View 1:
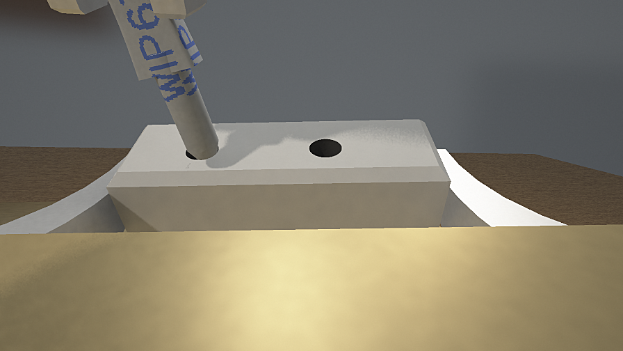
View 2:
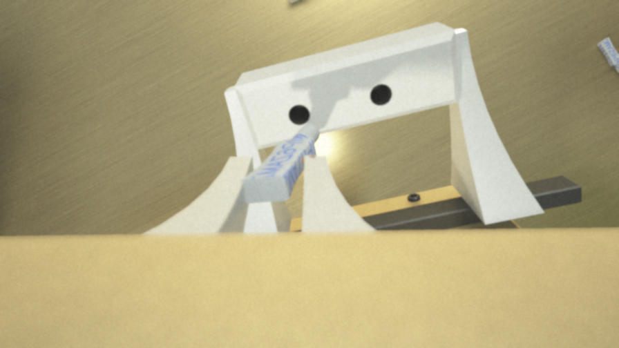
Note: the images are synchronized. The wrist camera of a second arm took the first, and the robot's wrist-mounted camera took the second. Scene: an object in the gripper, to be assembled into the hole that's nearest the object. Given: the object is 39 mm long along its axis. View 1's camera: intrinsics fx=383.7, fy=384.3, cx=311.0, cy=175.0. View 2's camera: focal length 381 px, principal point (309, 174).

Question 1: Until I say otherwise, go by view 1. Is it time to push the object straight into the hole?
Not yet. Tilt the object's back end 9° right and 12° towards the camera, pivoting on its tip. Move the object 1 mm left and 5 mm away from the camera. Then slide it straight in.
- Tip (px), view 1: (207, 154)
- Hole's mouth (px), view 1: (202, 150)
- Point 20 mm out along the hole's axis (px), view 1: (176, 43)
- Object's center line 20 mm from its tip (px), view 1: (157, 37)
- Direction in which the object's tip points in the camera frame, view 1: [0.24, 0.85, 0.48]
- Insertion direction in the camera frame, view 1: [0.02, 0.78, 0.62]
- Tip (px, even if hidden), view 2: (311, 131)
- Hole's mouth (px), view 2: (299, 115)
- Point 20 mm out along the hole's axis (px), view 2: (297, 144)
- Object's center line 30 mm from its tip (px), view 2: (278, 172)
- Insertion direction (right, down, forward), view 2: [0.00, -0.48, 0.88]
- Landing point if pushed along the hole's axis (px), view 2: (311, 128)
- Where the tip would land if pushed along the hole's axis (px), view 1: (209, 165)
